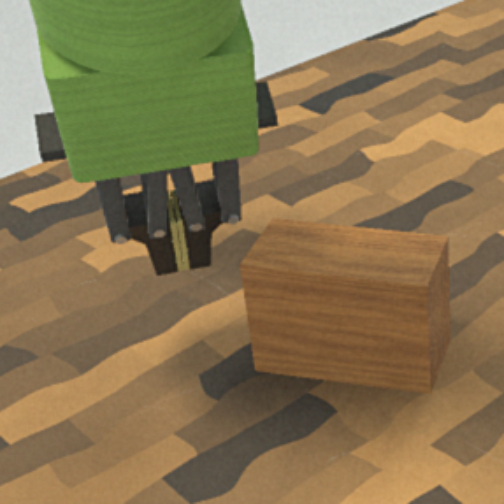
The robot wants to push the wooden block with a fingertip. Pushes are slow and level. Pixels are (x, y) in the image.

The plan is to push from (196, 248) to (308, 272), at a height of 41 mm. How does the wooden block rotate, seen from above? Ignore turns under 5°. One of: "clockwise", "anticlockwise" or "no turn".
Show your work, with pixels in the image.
In the image, it goes mostly right.
The center of mass is at (350, 304). Projected to the push's height, it's at (348, 282).
The push's line passes through the center of mass.
Pushing right, through the center of mass, slides it with almost no turn.
Answer: no turn
